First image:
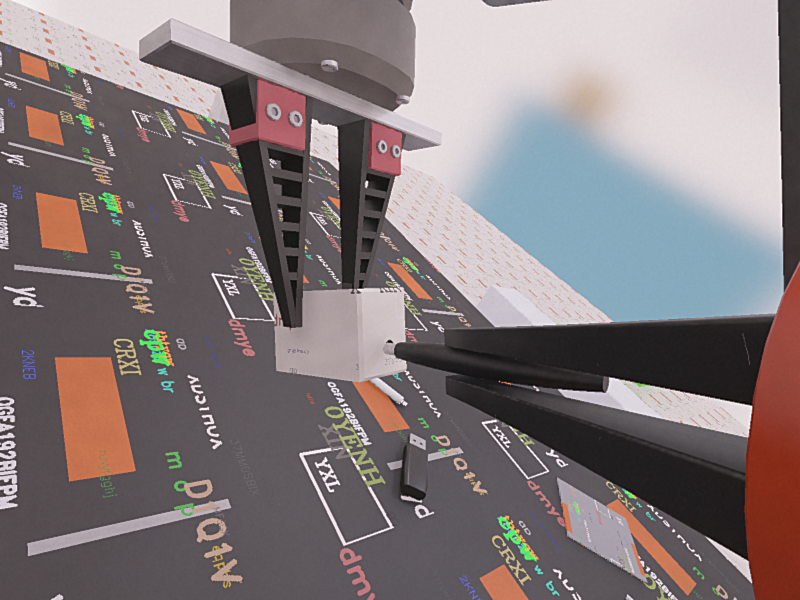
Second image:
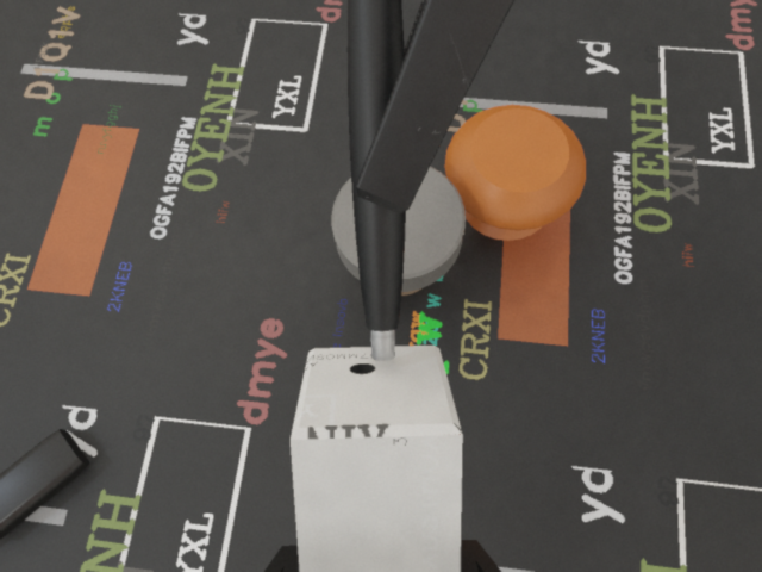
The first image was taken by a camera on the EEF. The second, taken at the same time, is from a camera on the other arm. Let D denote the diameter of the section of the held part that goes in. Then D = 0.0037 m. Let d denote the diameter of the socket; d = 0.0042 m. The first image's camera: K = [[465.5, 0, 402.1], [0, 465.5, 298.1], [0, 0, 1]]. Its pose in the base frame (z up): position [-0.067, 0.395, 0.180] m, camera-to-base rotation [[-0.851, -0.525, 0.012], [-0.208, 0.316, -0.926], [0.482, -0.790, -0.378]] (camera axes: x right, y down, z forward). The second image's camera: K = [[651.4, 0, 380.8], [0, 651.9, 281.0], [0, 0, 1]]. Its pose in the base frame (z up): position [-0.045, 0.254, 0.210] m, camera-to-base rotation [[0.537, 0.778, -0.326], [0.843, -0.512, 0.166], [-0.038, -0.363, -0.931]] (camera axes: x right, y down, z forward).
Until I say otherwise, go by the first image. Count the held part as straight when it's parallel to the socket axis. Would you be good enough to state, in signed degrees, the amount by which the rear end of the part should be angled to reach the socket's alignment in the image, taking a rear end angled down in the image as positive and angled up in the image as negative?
-4°

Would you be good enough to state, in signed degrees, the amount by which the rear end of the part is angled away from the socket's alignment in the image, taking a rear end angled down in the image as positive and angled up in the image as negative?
+4°

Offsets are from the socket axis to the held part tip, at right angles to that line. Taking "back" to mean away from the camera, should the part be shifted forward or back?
back

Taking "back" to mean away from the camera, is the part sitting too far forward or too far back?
too far forward

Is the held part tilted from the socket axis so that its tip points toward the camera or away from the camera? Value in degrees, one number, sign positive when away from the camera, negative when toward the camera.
-1

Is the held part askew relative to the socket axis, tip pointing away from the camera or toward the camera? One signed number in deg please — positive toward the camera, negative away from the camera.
1
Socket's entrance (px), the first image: (389, 346)
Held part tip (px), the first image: (386, 348)
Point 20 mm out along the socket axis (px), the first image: (440, 349)
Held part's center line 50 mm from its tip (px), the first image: (537, 371)
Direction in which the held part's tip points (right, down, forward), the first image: [-0.77, -0.05, 0.63]
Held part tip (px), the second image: (383, 357)
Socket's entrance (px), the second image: (362, 368)
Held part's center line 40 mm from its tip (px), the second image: (376, 92)
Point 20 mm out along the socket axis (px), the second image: (358, 245)
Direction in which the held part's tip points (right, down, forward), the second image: [0.02, 0.97, 0.24]
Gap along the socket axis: 1.7 mm
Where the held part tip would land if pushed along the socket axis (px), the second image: (383, 367)
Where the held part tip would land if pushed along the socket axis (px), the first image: (382, 348)
